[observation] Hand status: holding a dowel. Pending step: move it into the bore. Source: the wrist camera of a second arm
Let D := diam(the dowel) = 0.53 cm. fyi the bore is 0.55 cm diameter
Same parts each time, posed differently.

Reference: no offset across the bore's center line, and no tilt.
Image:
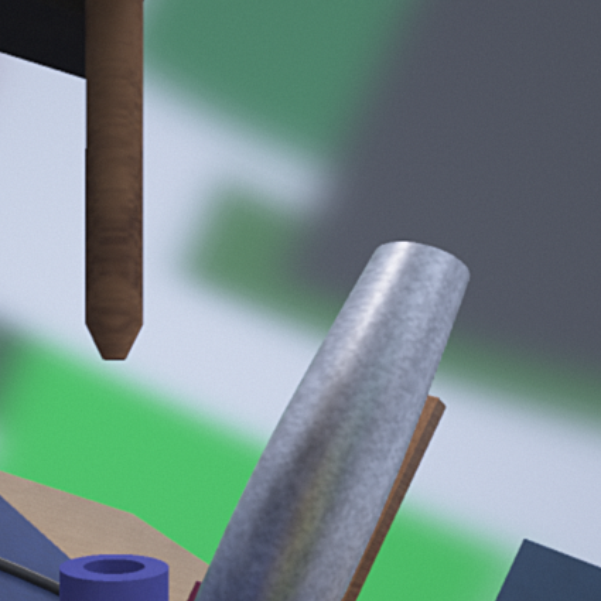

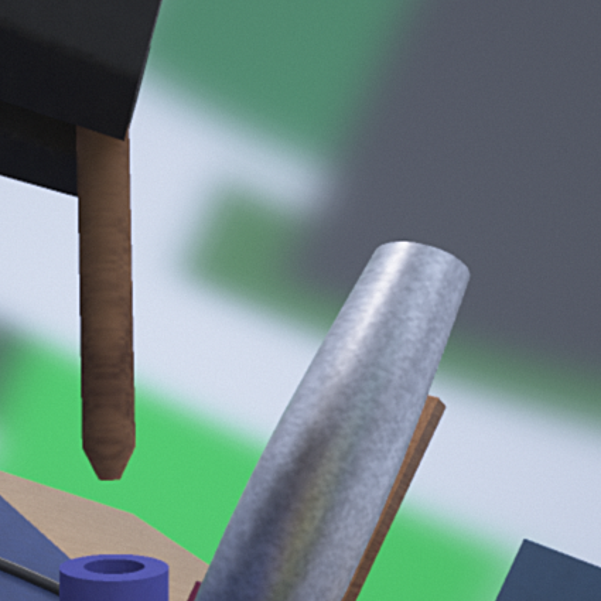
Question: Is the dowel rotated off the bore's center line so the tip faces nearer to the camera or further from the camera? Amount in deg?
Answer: nearer, 1°

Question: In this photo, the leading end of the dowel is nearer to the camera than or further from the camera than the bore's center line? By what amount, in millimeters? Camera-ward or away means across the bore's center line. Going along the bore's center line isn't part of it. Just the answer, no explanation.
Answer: further, 4.4 mm

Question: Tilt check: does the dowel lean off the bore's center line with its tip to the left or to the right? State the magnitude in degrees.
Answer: right, 1°
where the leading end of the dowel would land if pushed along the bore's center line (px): (109, 555)
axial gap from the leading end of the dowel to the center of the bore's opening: 7.3 mm

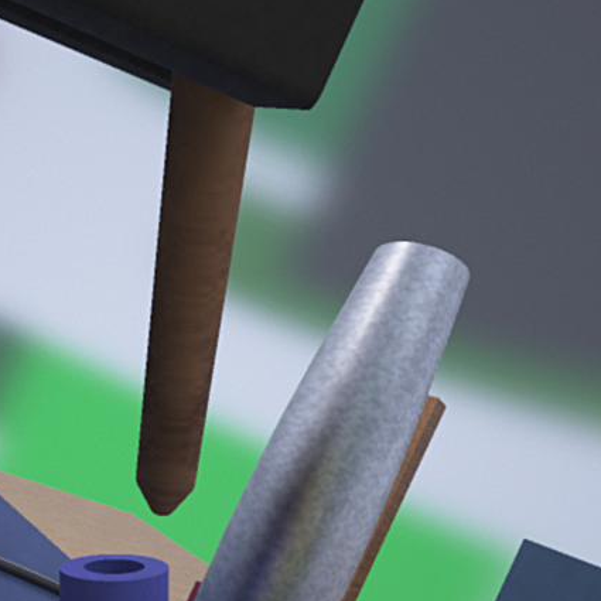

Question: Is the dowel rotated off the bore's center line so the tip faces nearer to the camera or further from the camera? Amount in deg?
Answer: further, 31°

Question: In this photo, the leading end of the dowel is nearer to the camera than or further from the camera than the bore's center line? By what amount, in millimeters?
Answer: further, 0.6 mm

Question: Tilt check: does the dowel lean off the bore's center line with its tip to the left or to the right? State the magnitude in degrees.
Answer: left, 4°
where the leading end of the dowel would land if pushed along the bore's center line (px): (161, 564)
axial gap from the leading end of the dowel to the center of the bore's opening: 5.0 mm

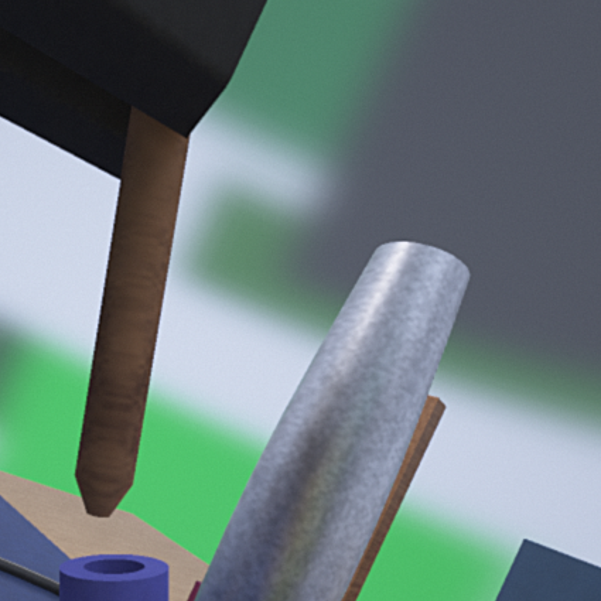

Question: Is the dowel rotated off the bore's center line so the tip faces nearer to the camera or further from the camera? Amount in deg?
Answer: further, 6°

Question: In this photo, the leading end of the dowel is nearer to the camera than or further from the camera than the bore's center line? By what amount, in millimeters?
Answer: nearer, 0.2 mm

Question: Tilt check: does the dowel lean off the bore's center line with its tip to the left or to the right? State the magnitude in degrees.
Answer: left, 9°
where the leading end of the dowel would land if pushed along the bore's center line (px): (98, 566)
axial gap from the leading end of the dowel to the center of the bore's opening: 4.6 mm

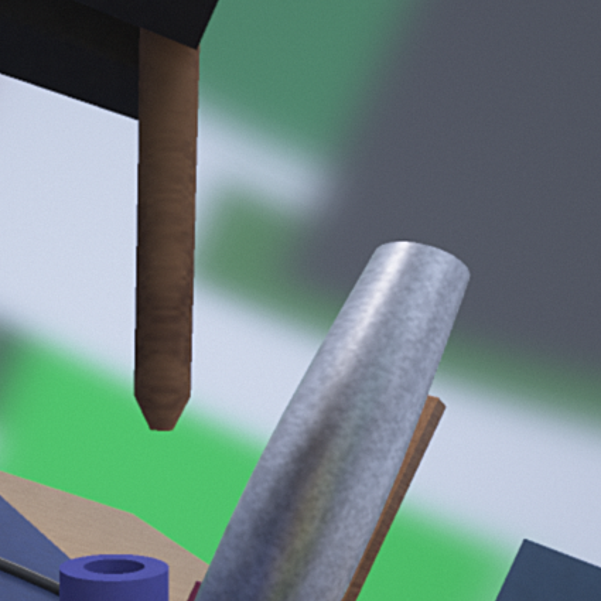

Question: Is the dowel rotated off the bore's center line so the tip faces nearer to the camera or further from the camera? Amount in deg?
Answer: further, 5°

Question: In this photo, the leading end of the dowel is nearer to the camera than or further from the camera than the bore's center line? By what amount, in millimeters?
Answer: further, 1.6 mm

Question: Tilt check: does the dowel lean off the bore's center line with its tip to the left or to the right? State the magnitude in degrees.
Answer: left, 1°
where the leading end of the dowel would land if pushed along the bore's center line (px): (161, 562)
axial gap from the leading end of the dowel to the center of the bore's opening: 12.1 mm

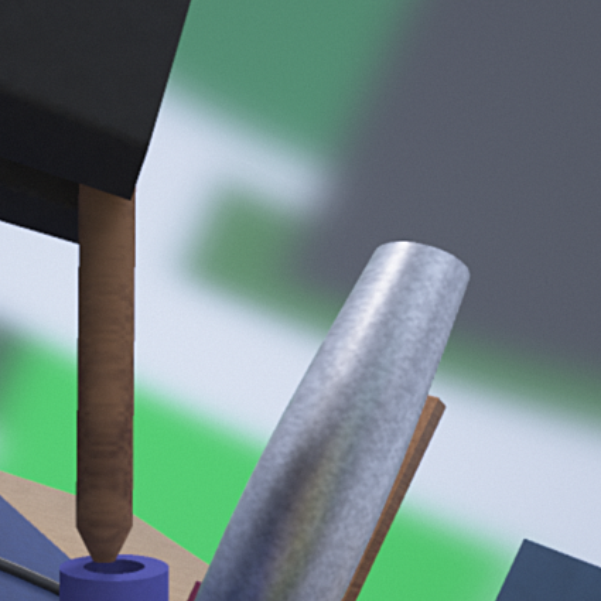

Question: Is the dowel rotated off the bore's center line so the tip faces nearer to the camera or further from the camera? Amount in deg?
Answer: further, 1°

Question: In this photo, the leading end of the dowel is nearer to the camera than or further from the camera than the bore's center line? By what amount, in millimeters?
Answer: further, 1.6 mm

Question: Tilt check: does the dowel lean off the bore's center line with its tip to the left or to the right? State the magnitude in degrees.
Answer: left, 1°
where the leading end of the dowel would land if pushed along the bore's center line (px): (103, 561)
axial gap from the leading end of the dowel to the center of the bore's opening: 0.2 mm
